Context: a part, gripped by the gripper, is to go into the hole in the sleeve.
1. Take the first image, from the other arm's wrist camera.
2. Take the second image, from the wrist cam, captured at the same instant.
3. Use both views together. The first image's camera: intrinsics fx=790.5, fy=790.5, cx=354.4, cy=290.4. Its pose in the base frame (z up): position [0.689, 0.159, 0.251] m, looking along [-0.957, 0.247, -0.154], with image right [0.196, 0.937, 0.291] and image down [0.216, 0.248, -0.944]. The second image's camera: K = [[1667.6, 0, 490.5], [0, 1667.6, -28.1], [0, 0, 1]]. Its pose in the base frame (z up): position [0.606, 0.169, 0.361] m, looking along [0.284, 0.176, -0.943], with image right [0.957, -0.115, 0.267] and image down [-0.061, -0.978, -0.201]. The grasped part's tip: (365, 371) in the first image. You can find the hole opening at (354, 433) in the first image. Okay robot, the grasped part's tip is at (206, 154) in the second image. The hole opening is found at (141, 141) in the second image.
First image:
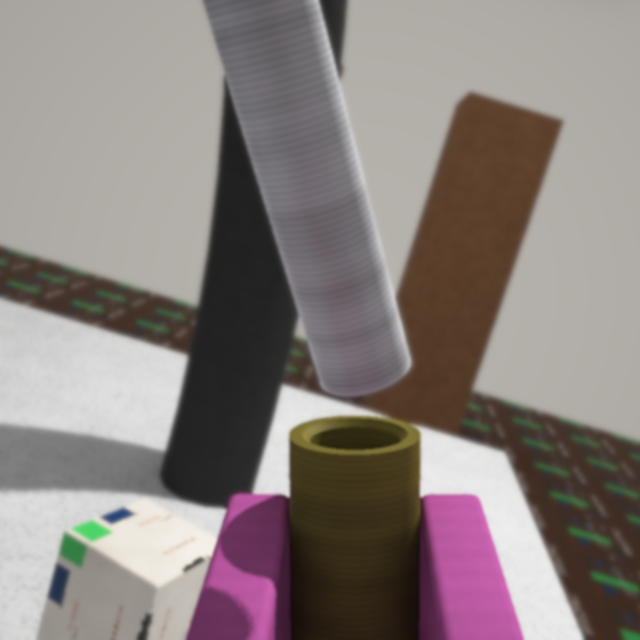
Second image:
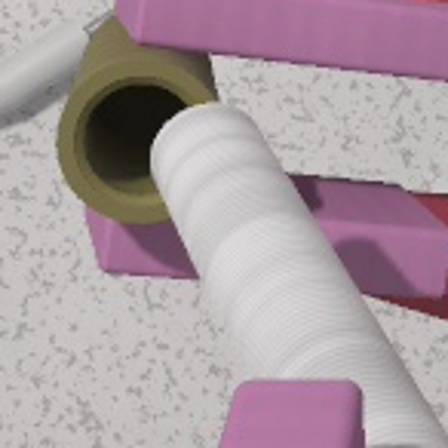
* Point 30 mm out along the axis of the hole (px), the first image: (354, 129)
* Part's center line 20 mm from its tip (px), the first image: (307, 166)
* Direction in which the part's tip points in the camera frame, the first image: [0.25, 0.90, 0.37]
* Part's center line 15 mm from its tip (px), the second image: (260, 253)
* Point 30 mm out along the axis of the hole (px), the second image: (135, 229)
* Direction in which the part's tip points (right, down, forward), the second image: [-0.39, -0.36, 0.85]
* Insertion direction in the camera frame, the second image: [-0.19, -0.08, 0.98]
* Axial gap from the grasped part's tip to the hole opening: 7 mm
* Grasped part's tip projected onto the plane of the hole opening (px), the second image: (204, 136)
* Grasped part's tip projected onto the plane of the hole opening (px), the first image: (365, 448)
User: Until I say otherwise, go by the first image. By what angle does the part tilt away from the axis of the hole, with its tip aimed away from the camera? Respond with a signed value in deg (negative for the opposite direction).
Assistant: 15
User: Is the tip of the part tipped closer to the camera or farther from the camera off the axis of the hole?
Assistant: Farther
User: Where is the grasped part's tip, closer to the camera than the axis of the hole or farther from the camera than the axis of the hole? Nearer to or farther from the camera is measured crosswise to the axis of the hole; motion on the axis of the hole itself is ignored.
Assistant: Closer
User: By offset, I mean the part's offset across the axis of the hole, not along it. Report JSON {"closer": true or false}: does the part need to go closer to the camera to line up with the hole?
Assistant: {"closer": false}
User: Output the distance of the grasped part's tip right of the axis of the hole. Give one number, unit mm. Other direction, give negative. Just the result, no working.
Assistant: 1
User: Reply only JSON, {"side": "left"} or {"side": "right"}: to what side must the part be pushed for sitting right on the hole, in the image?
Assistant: {"side": "left"}
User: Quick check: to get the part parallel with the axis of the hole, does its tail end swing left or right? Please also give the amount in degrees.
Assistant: 14 degrees right
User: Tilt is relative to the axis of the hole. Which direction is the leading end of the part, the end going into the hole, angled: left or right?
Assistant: right
